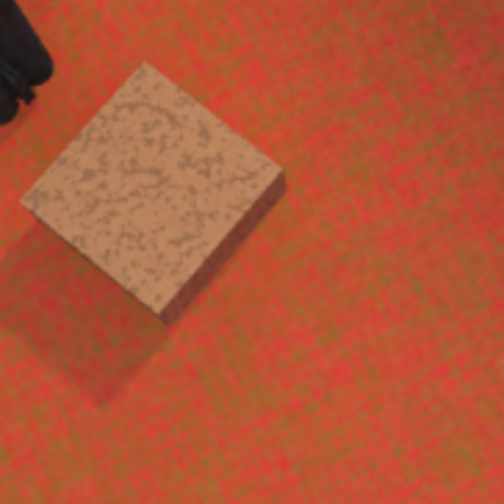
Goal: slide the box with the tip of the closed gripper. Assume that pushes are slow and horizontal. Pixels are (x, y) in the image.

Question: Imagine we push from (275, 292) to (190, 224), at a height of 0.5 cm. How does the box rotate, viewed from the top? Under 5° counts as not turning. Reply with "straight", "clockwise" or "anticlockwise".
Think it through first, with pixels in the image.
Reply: In the image, it goes mostly left.
The center of mass is at (157, 195). Projected to the push's height, it's at (160, 200).
The push's line passes through the center of mass.
Pushing left, through the center of mass, slides it with almost no turn.
Answer: straight
